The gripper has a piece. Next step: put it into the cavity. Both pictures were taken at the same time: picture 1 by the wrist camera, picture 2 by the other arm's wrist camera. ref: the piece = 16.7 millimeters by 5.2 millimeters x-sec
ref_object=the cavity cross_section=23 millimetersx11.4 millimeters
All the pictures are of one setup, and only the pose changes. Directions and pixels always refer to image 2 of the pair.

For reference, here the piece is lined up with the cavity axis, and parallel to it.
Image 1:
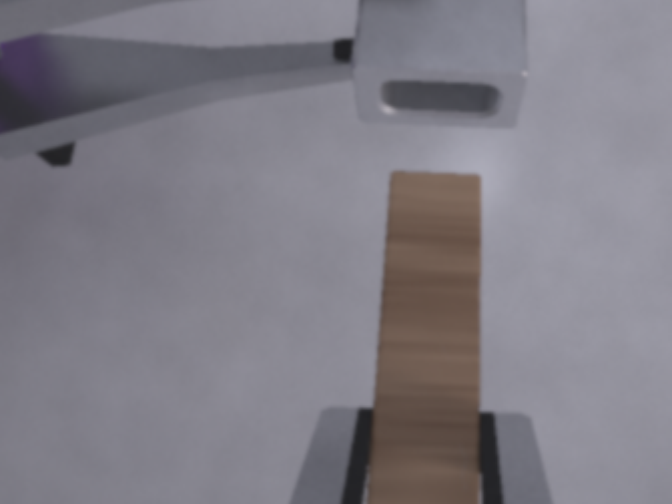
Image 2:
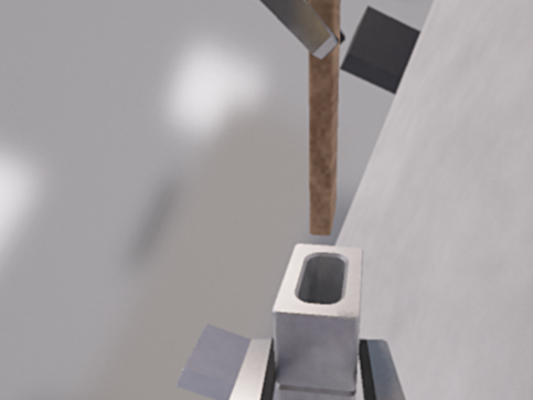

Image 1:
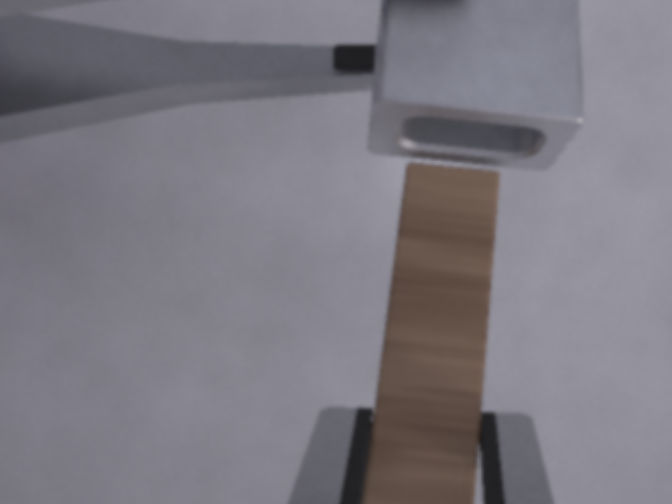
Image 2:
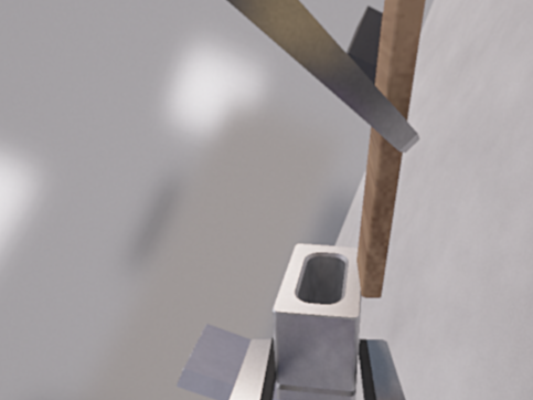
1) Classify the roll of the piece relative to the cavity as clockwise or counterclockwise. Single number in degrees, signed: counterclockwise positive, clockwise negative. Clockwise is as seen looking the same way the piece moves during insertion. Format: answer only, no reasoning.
7
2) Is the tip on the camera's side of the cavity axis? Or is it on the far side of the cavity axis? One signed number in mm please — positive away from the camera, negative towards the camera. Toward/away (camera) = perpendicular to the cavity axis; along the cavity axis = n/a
-1
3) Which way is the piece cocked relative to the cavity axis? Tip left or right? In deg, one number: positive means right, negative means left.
-3
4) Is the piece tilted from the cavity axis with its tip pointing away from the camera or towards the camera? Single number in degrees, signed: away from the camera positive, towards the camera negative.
3
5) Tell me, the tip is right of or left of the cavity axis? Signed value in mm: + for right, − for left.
12

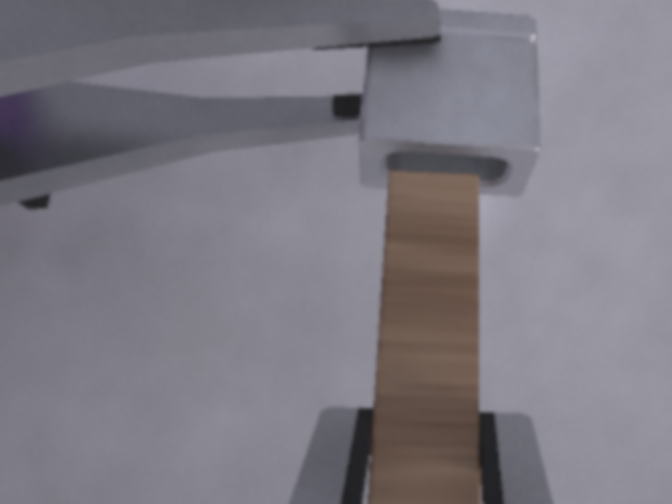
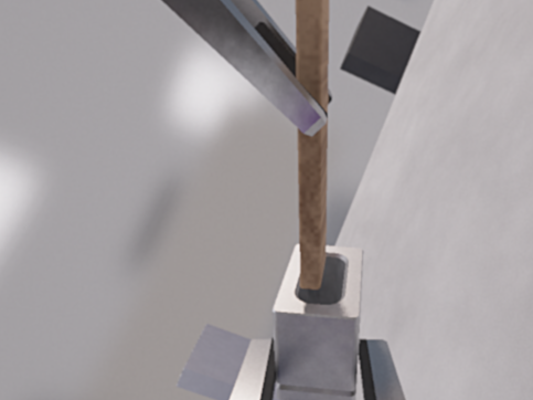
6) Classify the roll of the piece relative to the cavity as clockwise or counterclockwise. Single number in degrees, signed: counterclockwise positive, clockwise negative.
1
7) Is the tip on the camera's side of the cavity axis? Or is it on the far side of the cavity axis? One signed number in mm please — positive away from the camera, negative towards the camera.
-2
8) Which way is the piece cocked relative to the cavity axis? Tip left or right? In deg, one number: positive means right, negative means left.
0
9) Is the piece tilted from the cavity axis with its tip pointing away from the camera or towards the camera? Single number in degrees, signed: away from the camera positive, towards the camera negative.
0
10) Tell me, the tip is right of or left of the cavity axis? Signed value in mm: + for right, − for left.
-3

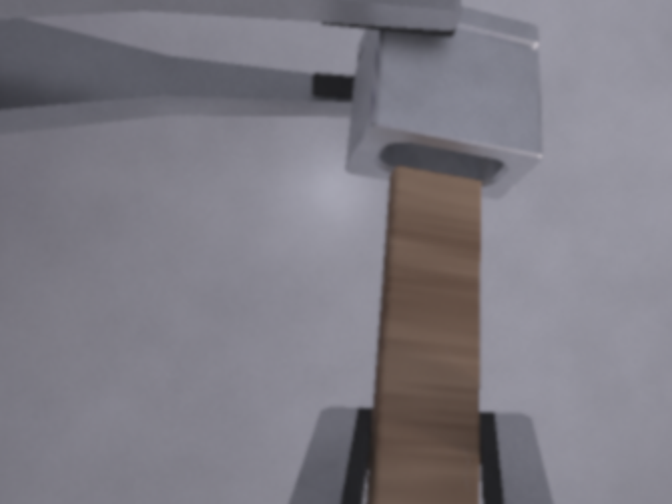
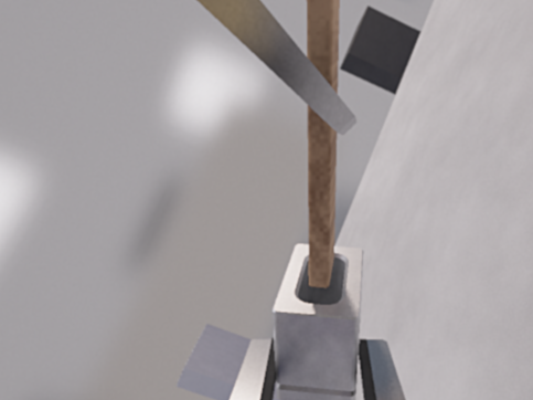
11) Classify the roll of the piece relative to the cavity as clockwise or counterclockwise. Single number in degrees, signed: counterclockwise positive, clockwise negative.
0
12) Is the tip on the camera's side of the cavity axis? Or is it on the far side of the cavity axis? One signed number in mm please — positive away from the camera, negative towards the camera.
-1
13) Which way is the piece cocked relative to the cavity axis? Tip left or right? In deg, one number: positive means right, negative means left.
0
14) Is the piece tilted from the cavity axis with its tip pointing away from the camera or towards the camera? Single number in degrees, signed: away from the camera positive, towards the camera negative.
0
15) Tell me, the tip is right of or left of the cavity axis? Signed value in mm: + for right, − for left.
0

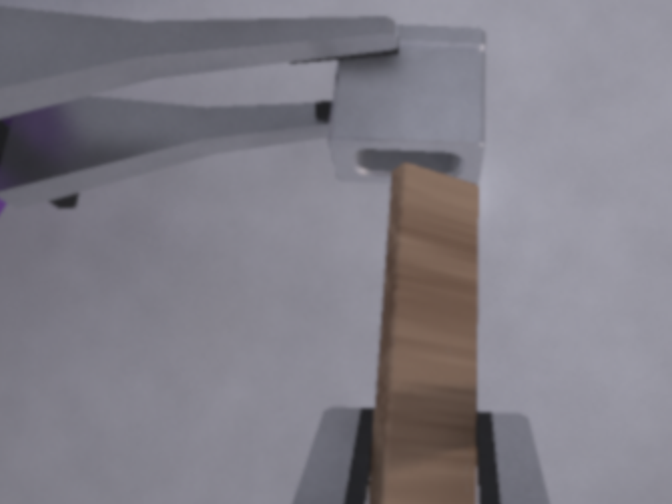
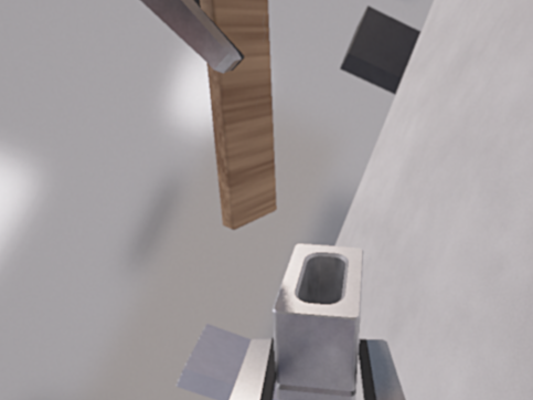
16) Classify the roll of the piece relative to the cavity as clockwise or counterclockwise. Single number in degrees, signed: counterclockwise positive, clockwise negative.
-31
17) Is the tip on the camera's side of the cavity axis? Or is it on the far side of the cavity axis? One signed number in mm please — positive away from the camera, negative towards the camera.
11
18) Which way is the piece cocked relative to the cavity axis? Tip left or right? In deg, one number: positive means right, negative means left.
0
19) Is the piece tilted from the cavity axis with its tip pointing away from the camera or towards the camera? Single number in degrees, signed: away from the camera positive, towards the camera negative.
0
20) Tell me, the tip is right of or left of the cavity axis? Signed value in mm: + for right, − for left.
-19
